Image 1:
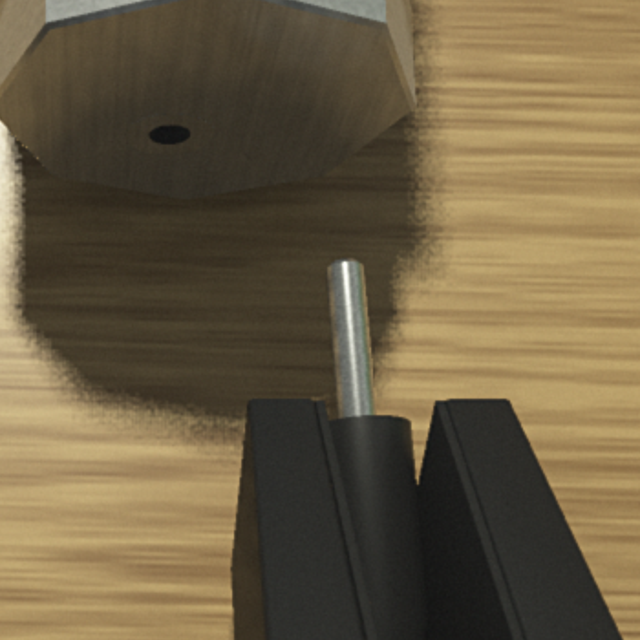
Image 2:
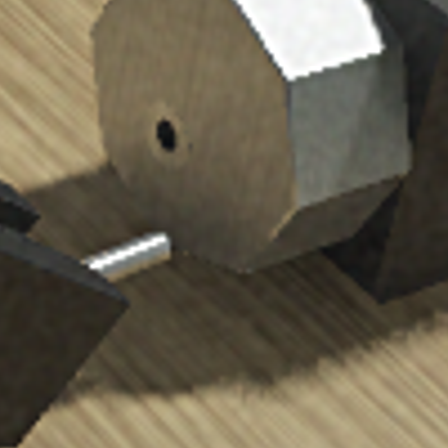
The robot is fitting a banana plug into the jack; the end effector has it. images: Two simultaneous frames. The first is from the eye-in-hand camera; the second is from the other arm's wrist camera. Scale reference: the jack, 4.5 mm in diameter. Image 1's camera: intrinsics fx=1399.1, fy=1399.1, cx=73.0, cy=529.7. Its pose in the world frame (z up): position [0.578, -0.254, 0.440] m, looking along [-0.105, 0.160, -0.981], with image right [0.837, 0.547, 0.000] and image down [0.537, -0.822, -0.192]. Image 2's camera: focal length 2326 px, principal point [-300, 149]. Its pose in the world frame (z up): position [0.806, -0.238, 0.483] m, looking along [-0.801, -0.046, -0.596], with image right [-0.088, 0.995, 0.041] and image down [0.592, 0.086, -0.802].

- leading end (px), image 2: [163, 245]
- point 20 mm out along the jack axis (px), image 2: [45, 173]
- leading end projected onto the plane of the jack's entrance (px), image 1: [338, 137]
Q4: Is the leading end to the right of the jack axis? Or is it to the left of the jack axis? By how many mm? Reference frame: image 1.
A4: right, 18.0 mm
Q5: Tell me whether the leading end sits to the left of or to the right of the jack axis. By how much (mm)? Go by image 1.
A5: right, 18.0 mm
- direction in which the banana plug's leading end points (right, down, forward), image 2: [0.86, -0.29, 0.42]
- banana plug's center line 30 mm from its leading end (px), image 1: [367, 542]
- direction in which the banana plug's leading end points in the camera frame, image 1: [-0.05, -0.98, 0.18]
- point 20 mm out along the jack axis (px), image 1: [172, 311]
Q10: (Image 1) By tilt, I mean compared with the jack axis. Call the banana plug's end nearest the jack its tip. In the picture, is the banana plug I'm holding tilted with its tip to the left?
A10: Yes
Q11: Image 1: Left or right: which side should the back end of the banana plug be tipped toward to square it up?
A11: Left
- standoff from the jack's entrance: 14.3 mm
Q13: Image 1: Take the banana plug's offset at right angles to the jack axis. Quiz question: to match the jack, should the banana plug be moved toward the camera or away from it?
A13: Toward it
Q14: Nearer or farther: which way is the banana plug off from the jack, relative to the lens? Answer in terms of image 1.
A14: Farther
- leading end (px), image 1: [343, 263]
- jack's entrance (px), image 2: [167, 135]
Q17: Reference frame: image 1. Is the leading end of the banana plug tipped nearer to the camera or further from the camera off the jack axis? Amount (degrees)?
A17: nearer, 1°
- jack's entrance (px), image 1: [169, 134]
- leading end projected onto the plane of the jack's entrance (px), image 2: [252, 215]
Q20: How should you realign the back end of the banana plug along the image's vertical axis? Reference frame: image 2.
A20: Tilt it up
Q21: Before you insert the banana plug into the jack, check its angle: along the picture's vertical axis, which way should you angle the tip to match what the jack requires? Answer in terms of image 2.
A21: Down
